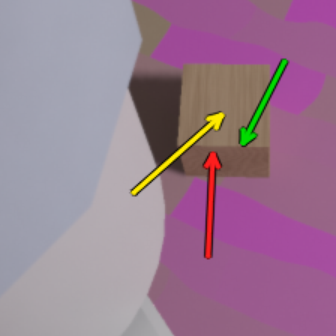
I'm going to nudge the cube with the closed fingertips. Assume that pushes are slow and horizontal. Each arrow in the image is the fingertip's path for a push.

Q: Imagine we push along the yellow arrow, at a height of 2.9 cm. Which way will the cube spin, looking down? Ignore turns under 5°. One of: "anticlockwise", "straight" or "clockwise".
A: straight
